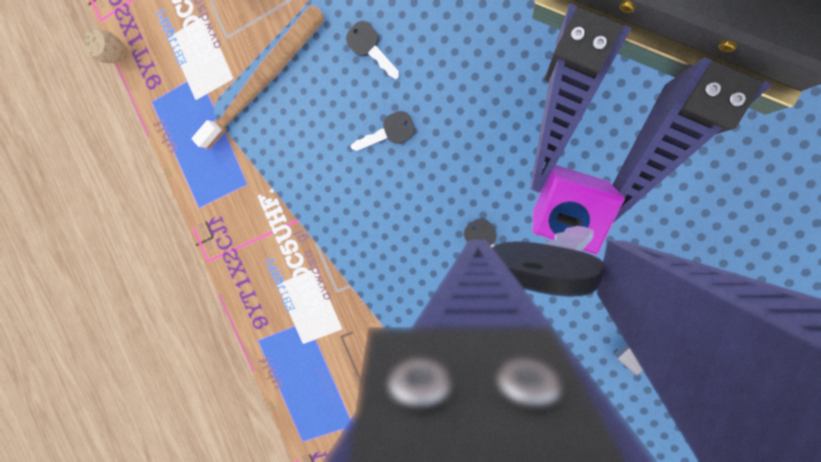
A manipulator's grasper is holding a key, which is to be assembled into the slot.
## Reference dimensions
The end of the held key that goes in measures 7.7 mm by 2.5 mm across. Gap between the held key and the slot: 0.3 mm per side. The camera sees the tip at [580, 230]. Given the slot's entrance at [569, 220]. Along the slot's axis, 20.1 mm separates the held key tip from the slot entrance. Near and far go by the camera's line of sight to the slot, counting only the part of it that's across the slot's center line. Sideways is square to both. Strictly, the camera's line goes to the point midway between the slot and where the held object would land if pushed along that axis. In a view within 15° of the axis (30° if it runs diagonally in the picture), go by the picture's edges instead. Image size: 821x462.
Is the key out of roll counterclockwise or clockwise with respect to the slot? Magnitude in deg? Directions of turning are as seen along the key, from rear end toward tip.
15° counterclockwise

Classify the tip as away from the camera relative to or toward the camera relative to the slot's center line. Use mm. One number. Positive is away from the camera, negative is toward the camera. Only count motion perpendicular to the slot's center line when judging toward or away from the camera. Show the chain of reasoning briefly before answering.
Tip at [580, 230], slot at [569, 220]
Gap along the axis ≈ 20.1 mm
Pushed straight in, it lands at [574, 213]
Its miss has a component of 4.8 px toward the camera
Scale that way ≈ 2.8 px/mm
Offset = 4.8 / 2.8 = 1.7 mm
=> -1.7

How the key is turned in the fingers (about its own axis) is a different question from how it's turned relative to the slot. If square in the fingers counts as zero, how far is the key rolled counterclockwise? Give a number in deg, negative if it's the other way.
-3

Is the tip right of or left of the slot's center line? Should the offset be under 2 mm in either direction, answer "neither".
right

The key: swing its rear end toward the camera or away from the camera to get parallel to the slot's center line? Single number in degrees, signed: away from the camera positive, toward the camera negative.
11

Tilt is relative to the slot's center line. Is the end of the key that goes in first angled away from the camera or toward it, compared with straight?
away

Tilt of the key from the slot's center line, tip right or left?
right

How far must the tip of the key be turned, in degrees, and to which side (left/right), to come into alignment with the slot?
14 degrees, left

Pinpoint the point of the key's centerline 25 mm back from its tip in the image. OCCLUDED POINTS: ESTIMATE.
[560, 248]

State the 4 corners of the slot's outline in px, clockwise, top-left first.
[558, 212], [582, 220], [579, 228], [555, 220]

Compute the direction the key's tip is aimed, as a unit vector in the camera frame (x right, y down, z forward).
[0.54, -0.18, 0.82]

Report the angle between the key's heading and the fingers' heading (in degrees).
35

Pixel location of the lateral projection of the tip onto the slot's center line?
[574, 238]

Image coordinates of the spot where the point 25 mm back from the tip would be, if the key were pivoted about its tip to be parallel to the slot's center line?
[591, 260]
